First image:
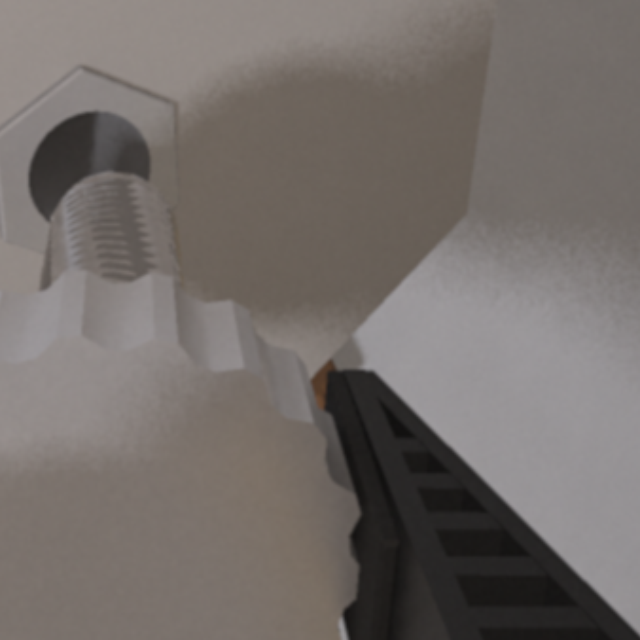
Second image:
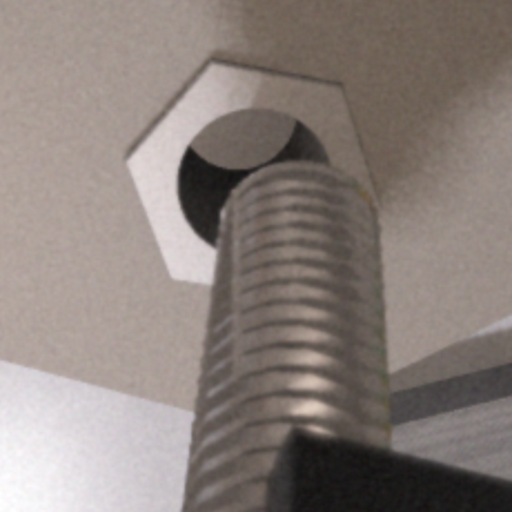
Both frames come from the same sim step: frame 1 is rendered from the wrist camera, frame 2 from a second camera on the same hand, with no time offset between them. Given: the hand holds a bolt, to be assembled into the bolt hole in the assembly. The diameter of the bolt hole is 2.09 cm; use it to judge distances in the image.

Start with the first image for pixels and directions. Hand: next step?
Tilt the bolt's rear end 20° right, pivoting on its tip. Shift the bolt 0.5 mm right and 5.2 mm up in the image. Then guide it straight in.
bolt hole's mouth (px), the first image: (90, 173)
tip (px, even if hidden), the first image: (114, 230)
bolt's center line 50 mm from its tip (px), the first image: (109, 386)
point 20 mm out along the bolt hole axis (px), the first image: (134, 216)
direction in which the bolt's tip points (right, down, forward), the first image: [-0.06, -0.28, 0.96]
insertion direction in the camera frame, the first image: [-0.40, -0.29, 0.87]
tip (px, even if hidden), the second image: (300, 223)
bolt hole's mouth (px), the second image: (255, 184)
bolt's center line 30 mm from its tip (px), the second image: (294, 399)
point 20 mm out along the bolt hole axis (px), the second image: (265, 229)
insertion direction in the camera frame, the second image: [-0.11, -0.25, 0.96]
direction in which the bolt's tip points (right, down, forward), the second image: [0.02, -0.56, 0.83]
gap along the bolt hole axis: 12.1 mm
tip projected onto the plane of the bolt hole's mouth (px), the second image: (291, 196)
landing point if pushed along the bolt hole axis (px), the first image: (88, 203)
